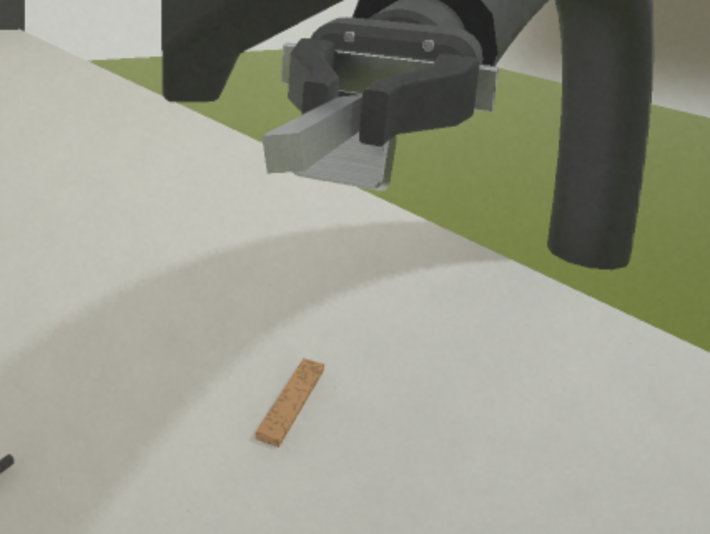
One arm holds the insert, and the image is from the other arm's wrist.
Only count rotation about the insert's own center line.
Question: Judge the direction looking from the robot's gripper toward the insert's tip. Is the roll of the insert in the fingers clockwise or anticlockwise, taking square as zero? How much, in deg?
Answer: clockwise, 14°
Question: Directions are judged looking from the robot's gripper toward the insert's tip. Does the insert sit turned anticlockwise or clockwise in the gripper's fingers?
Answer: clockwise
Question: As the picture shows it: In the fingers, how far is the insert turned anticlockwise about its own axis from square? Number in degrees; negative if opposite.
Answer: 14
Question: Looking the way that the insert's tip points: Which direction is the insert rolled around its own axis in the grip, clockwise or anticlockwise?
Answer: clockwise
